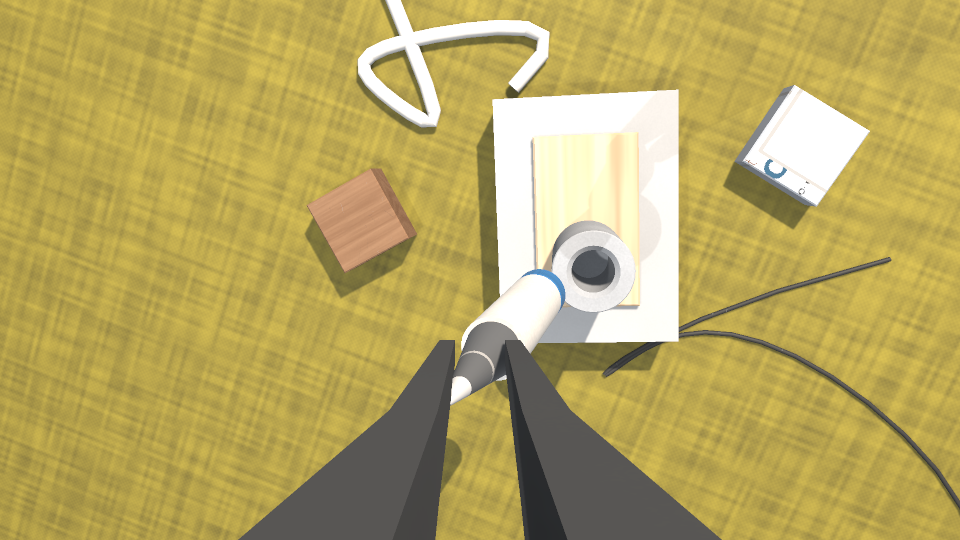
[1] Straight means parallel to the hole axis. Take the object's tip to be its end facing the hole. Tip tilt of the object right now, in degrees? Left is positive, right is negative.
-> -10°
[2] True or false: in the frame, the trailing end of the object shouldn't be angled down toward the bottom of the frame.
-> True
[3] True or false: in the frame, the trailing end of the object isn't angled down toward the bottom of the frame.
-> False
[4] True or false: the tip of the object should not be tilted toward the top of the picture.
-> True
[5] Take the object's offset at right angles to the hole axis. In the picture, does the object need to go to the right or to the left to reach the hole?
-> It needs to go to the right.
